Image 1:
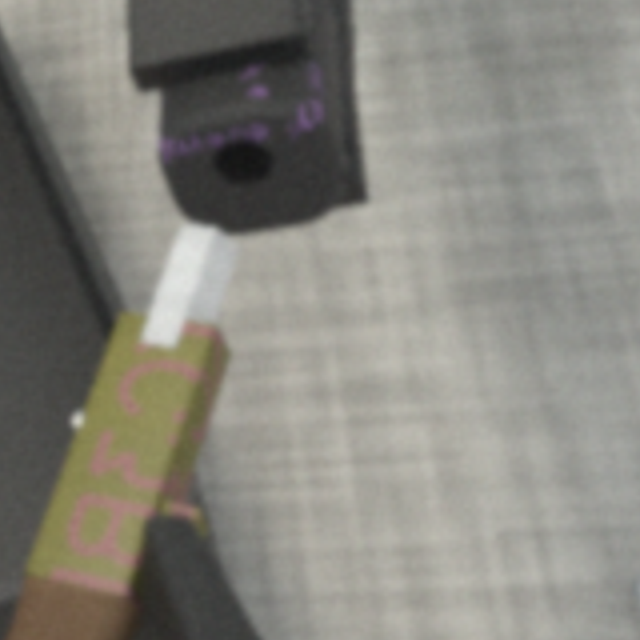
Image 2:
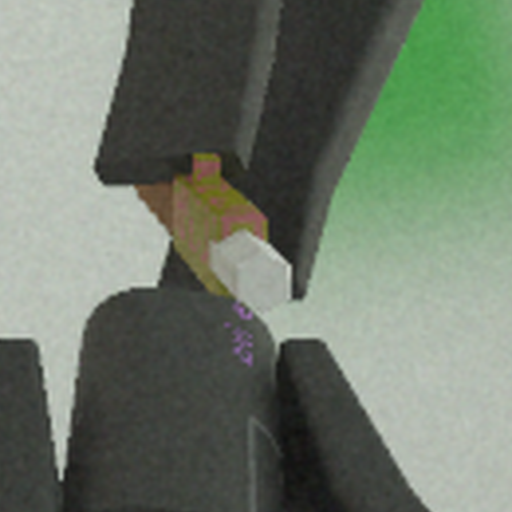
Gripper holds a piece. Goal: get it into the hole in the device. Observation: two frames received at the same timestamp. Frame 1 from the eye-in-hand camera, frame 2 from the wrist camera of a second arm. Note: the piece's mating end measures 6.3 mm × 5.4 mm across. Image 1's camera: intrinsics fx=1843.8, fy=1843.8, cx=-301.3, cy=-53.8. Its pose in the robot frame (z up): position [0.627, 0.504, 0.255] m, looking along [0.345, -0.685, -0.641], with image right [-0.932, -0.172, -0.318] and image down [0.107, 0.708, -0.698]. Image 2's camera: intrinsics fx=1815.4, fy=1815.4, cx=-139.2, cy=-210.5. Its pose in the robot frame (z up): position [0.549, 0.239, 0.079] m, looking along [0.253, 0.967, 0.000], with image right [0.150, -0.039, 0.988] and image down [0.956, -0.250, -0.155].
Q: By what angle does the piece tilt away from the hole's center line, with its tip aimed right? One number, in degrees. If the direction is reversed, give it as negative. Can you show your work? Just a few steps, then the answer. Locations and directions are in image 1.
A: Tip at [207, 243]
30 mm back along its center line: [108, 528]
If it were straight, that would be at [201, 490]
The difference has a component of 95.9 px left
At about 12.57 px/mm, that's 95.9 / 12.57 = 7.6 mm
Its back end leans asin(7.6 / 30) = 15° that way, so its tip points right
Answer: 15

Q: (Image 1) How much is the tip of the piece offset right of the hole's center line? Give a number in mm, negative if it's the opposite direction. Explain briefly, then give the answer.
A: Tip at [207, 243], hole at [243, 161]
Gap along the axis ≈ 19.2 mm
Pushed straight in, it lands at [210, 119]
Its miss has a component of 33.3 px left
Scale that way ≈ 10.18 px/mm
Offset = 33.3 / 10.18 = 3.3 mm
Answer: -3.3

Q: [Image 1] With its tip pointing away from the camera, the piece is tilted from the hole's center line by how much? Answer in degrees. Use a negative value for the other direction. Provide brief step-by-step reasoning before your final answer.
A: If it were straight, the piece would be seen about 41° from end-on
It's seen about 58° from end-on
Its back end leans 58 - 41 = 17° away from the camera, so its tip points towards the camera
Answer: -17

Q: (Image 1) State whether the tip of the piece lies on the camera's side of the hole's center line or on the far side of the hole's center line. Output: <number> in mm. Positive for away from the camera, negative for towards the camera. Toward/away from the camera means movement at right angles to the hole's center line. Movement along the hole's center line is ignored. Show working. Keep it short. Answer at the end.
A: Image 1: tip at [207, 243], hole at [243, 161]
Image 2: tip at [264, 282], hole at [200, 375]
Let g be the gap along the axis, d the offset away from image 1's camera, and s the offset to the right in image 1
s ≈ -3.3 mm
In image 1 it looks 7.7 mm out along the axis: 0.62 g + 0.79 d + 0.01 s = 7.7
In image 2 it looks 5.9 mm across the axis (right is positive): -0.97 d - 0.26 s = 5.9
Solving: g = 19.1 mm, d = -5.2 mm
Answer: -5.2
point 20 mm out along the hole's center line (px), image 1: [243, 294]
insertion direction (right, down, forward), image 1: [0.24, -0.53, 0.81]
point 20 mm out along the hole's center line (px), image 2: [203, 257]
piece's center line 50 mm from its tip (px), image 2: [175, 189]
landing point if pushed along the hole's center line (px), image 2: [268, 399]
